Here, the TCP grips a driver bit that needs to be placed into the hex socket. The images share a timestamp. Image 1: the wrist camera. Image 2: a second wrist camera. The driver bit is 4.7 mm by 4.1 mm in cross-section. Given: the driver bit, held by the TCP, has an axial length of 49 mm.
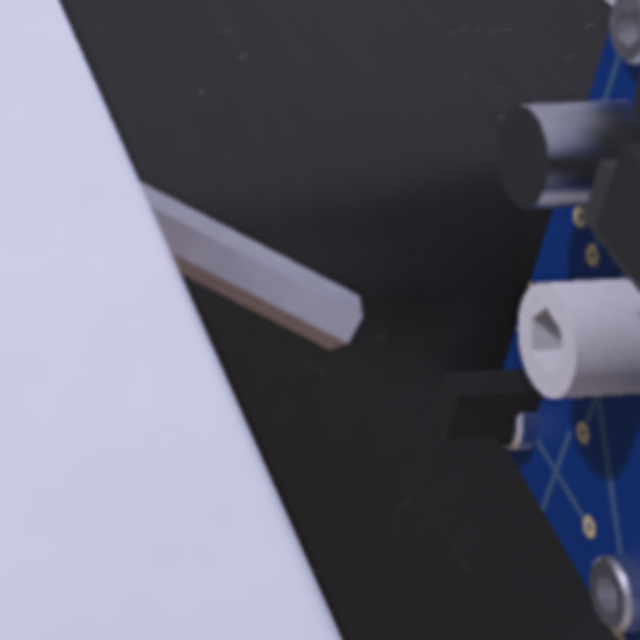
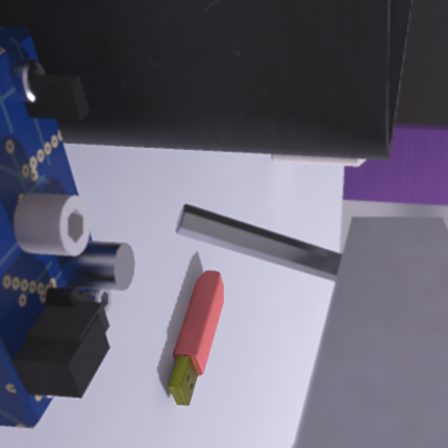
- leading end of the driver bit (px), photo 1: (347, 324)
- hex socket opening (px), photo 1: (546, 340)
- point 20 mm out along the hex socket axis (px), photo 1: (290, 354)
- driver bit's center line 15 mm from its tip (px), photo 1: (181, 238)
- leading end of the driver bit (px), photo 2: (179, 218)
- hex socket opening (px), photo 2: (75, 225)
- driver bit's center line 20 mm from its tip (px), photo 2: (304, 257)
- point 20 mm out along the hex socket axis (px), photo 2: (210, 233)
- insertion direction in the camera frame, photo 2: [-1.00, -0.07, 0.06]
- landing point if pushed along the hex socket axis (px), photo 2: (84, 212)
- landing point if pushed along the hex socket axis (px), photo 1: (527, 314)
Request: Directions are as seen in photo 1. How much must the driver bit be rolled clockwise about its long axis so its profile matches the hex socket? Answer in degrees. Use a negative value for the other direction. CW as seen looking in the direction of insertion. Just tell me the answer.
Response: -3
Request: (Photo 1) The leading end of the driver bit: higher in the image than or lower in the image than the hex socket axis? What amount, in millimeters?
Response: higher, 2.0 mm
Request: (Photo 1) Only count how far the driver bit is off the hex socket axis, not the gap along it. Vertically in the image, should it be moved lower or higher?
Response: Lower
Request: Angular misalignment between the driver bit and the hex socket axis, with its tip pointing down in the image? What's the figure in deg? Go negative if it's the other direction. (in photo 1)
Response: 28
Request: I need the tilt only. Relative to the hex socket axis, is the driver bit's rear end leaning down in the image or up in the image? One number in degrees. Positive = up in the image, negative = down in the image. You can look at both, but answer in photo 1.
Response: 28
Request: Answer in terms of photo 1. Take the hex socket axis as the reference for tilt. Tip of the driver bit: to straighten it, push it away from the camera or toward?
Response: Toward
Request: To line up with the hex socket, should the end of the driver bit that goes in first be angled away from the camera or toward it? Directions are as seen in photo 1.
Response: toward
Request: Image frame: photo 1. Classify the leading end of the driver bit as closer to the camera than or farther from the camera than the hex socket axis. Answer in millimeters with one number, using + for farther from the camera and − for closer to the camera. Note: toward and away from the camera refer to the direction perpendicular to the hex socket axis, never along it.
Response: 2.5
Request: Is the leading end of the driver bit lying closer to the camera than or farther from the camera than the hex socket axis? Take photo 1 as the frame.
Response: farther
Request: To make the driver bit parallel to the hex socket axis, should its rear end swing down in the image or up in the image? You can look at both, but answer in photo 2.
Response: up
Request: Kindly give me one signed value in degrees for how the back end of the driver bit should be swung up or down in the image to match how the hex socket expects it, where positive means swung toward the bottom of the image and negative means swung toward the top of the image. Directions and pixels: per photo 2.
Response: -14°
